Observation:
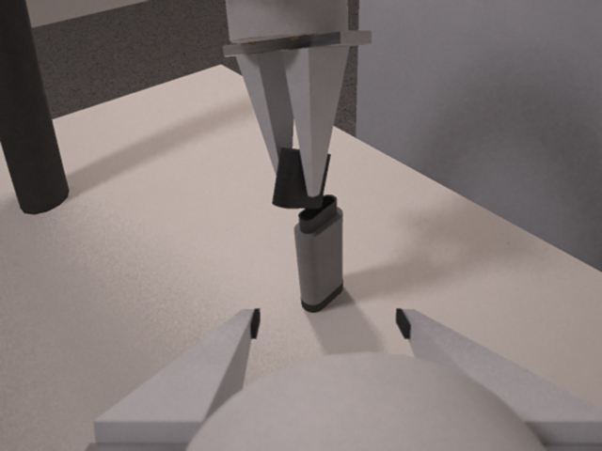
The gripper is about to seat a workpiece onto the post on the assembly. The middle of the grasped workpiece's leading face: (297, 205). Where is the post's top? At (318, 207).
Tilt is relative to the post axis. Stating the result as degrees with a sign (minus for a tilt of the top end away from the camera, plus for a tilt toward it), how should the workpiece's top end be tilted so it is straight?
+27°

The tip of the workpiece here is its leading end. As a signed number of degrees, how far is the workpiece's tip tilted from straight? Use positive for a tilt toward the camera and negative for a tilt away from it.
+27°

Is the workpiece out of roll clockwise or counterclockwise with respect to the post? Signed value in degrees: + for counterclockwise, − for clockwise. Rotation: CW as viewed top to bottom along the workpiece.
-3

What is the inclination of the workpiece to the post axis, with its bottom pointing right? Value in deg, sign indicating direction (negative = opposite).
-14

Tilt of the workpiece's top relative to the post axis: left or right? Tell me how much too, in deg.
Right, 14 degrees

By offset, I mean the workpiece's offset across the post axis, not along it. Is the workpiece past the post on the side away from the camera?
No

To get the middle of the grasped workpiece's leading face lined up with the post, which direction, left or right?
Right

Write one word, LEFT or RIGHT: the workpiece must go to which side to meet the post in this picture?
RIGHT
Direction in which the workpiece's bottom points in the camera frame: [-0.17, 0.95, 0.25]
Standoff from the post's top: 12 mm
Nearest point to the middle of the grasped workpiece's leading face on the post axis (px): (317, 191)
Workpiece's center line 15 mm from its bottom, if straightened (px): (295, 185)
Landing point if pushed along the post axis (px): (298, 220)
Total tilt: 30 degrees
